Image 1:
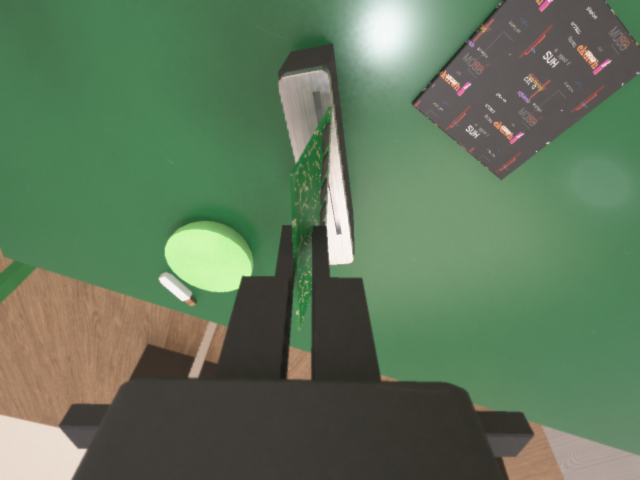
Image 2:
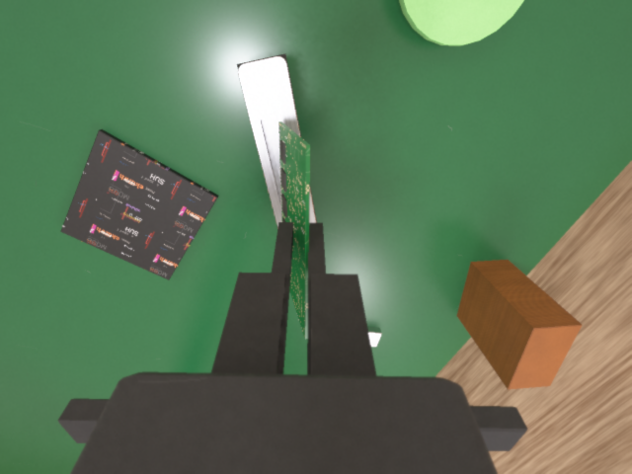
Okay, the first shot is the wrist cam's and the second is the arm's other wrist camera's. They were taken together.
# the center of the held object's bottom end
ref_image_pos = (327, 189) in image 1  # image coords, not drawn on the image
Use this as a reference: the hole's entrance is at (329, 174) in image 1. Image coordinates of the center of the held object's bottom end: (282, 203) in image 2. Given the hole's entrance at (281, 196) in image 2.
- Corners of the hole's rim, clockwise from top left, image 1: (312, 92), (319, 91), (341, 234), (336, 234)
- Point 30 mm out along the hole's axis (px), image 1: (327, 202)
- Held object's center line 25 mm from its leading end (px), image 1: (316, 216)
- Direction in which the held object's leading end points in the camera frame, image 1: [0.25, -0.66, 0.71]
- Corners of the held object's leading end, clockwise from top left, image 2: (278, 126), (281, 125), (285, 266), (283, 266)
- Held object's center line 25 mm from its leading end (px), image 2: (290, 220)
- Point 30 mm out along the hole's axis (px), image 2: (281, 216)
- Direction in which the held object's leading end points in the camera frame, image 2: [-0.22, -0.45, 0.86]
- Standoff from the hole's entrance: 15.3 mm
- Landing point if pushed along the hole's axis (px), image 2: (282, 194)
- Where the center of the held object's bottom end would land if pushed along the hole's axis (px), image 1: (328, 175)
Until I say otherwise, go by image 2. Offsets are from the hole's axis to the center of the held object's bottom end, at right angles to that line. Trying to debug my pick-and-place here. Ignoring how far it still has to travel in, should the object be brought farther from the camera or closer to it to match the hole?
Farther
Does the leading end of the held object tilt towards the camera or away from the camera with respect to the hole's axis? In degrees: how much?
2 deg away
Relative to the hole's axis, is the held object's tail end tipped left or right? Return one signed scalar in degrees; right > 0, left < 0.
9
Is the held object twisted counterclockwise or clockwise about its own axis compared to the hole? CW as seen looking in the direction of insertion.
Clockwise
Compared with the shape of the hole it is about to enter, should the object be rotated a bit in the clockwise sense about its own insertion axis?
No
